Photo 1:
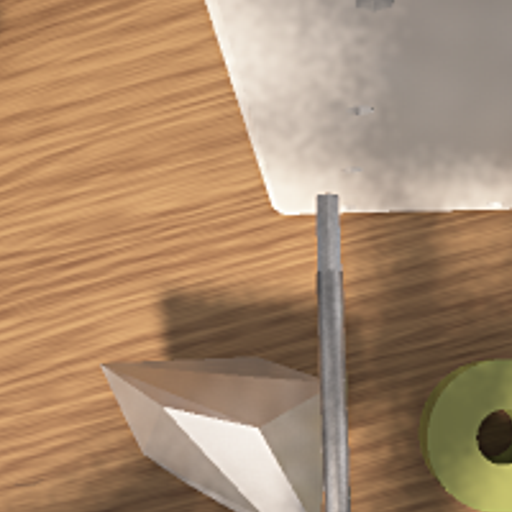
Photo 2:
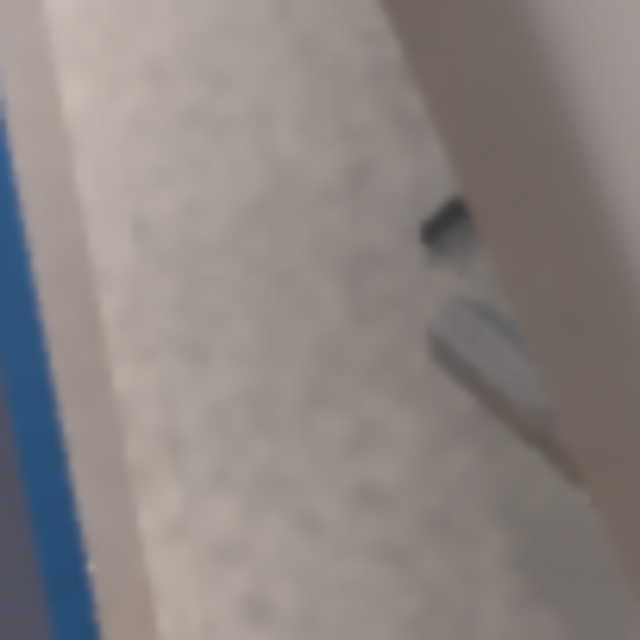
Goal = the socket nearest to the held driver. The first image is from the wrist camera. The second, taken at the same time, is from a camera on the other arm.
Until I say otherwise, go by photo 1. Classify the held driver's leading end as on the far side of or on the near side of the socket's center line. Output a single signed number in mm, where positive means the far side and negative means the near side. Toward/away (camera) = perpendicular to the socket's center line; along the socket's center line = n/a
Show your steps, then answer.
Photo 1: leading end at (327, 196), socket at (360, 110)
Photo 2: leading end at (458, 330), socket at (458, 235)
Let g be the gap along the axis, d the offset away from photo 1's camera, and s the offset to the right in photo 1
s ≈ -4.8 mm
In photo 1 it looks 11.0 mm out along the axis: 0.95 g + 0.32 d + 0.01 s = 11.0
In photo 2 it looks 3.1 mm across the axis (down is positive): 0.57 d - 0.82 s = 3.1
Solving: g = 12.1 mm, d = -1.5 mm
Answer: -1.5
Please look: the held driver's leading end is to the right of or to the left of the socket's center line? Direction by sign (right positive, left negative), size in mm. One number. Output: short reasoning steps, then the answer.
Leading end at (327, 196), socket at (360, 110)
Gap along the axis ≈ 12.1 mm
Pushed straight in, it lands at (324, 108)
Its miss has a component of 35.9 px left
Scale that way ≈ 7.47 px/mm
Offset = 35.9 / 7.47 = 4.8 mm
Answer: -4.8
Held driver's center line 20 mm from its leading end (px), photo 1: (332, 350)
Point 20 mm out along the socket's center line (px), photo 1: (366, 256)
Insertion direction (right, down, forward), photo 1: [-0.03, -1.00, 0.07]
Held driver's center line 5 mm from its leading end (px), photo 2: (504, 370)
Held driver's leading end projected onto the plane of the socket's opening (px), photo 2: (356, 239)
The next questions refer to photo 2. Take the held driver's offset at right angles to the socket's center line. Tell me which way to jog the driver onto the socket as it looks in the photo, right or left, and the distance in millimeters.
Right, 4.9 millimeters
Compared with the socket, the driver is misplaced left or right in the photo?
Left
